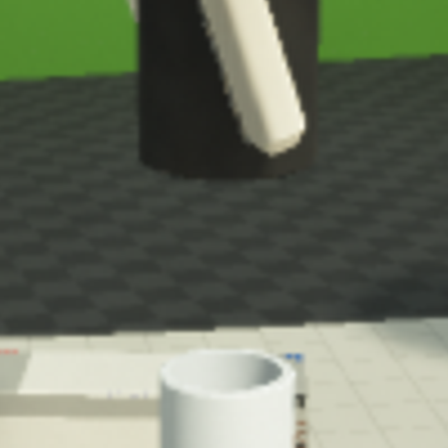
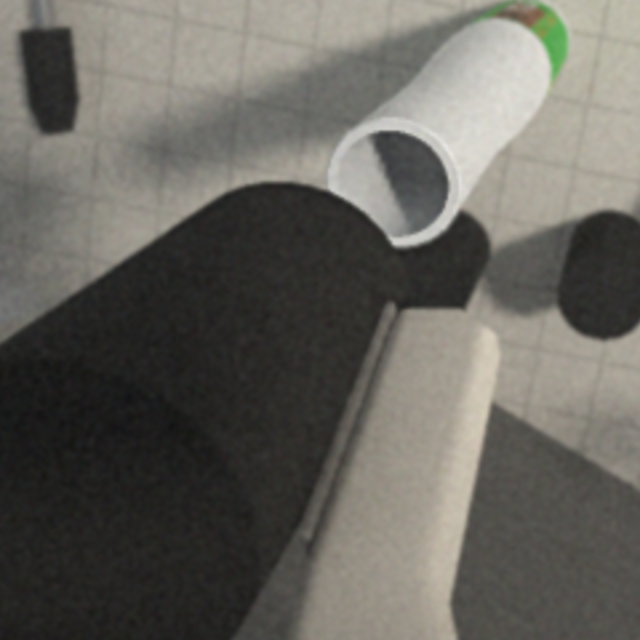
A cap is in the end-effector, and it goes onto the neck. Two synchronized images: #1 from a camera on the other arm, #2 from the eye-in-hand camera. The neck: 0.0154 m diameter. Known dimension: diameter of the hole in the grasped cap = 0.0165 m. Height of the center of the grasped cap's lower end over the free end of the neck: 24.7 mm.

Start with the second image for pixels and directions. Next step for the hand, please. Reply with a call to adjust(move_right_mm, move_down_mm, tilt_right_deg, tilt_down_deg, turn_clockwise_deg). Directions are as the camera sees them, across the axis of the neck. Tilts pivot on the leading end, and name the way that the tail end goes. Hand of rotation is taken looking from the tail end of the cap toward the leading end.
adjust(0.0, 0.0, 0, 0, 0)
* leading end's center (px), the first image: (227, 159)
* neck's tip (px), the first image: (226, 370)
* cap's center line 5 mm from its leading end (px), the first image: (227, 114)
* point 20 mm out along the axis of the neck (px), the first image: (227, 200)
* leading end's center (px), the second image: (291, 294)
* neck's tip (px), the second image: (393, 184)
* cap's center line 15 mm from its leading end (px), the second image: (178, 416)
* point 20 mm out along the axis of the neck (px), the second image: (316, 267)
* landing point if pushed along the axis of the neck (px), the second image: (393, 184)
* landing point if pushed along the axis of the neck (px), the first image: (226, 370)

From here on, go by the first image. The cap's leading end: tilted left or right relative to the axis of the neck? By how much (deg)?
0°
